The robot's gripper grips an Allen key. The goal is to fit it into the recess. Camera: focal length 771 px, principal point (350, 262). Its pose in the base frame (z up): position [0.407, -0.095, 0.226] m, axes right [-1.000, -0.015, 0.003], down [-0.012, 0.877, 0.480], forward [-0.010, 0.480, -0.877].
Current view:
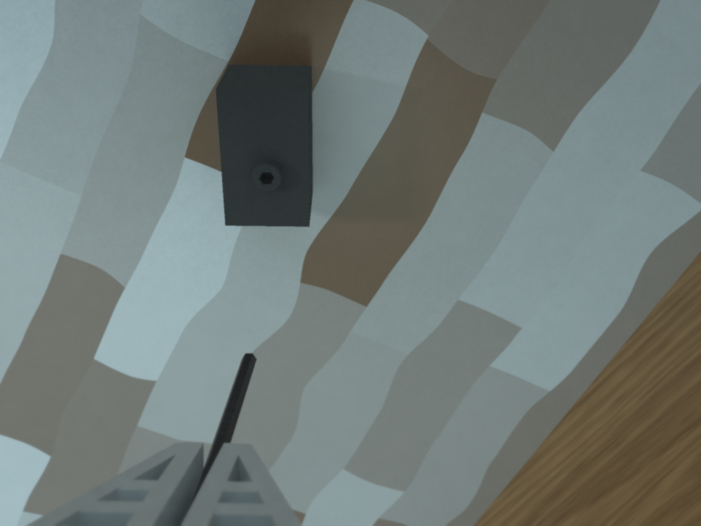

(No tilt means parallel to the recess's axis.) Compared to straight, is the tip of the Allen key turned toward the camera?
No

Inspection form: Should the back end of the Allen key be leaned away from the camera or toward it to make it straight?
The back end should be leaned 6° away from the camera.

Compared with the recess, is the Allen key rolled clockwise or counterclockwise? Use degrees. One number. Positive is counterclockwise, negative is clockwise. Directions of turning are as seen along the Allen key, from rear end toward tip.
-1

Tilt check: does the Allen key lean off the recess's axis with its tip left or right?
Right

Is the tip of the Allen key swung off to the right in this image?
Yes.

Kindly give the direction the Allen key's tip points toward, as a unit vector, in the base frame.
[-0.04, 0.12, -0.99]

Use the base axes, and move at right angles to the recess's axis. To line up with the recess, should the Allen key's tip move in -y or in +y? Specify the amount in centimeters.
1.91 cm -y

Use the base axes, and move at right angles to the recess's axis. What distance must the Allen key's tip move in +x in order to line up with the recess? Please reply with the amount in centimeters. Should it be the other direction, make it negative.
+0.07

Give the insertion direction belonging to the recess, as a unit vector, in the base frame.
[0.00, 0.00, -1.00]

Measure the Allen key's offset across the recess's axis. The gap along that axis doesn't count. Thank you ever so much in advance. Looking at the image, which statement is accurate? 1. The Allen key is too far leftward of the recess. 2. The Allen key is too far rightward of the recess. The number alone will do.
2

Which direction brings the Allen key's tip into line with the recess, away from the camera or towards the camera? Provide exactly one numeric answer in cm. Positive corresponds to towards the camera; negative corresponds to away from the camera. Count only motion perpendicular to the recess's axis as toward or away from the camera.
+1.84

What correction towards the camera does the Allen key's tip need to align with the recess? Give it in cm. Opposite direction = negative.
+1.84
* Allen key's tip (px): (249, 358)
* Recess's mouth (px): (266, 178)
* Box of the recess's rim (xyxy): [260, 172, 273, 184]
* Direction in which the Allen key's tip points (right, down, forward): [0.04, -0.37, 0.93]
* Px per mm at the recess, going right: 3.7

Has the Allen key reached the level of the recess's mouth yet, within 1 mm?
No
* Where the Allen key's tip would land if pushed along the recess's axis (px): (271, 240)
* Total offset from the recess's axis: 1.91 cm
